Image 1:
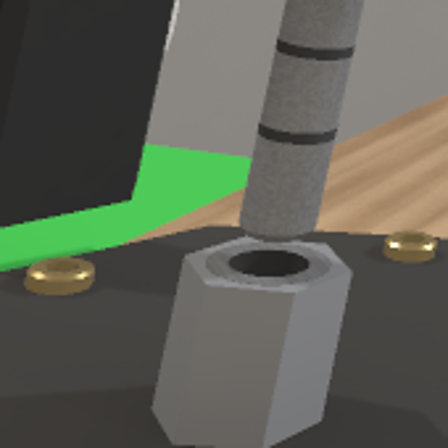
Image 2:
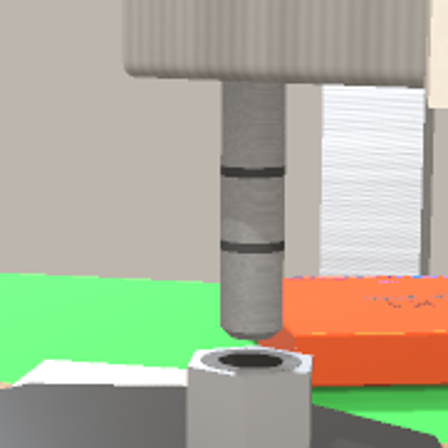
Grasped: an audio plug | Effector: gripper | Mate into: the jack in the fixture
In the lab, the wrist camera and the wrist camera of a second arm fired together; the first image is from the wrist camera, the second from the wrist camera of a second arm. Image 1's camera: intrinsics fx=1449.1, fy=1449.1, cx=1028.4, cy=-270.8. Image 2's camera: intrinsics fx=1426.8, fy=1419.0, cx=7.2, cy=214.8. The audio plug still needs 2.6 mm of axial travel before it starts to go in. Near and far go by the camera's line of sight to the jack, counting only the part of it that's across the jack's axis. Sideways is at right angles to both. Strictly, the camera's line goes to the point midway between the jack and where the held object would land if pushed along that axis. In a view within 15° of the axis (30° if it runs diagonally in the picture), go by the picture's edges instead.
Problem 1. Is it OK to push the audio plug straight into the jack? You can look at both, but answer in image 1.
Yes. It's lined up and straight, so slide it straight in.
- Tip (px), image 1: [275, 234]
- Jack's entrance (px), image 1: [269, 263]
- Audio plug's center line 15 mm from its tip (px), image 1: [311, 67]
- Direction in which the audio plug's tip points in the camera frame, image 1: [-0.19, 0.98, -0.05]
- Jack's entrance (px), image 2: [250, 360]
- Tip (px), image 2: [251, 335]
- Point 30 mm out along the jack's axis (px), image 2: [254, 66]
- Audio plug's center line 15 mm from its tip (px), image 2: [252, 189]
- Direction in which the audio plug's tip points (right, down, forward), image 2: [0.01, 0.99, 0.13]
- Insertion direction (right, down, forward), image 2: [0.01, 0.99, 0.14]
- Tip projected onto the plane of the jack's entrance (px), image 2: [250, 360]
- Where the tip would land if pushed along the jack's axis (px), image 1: [269, 263]
